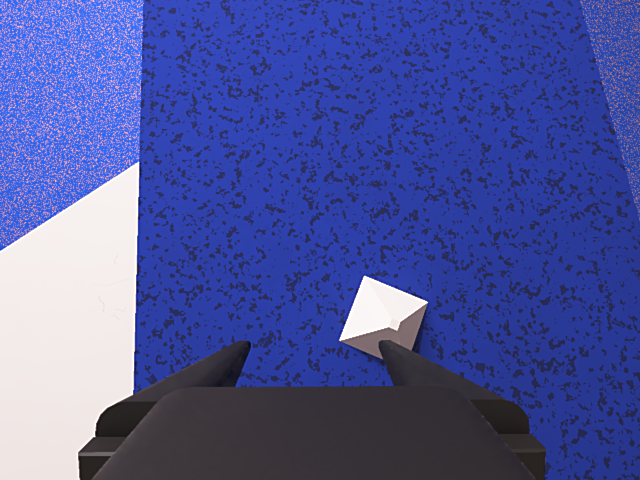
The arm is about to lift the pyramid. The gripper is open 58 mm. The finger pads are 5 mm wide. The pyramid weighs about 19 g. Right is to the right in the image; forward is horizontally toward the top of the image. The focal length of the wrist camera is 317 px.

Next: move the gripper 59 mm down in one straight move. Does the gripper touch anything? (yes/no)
yes
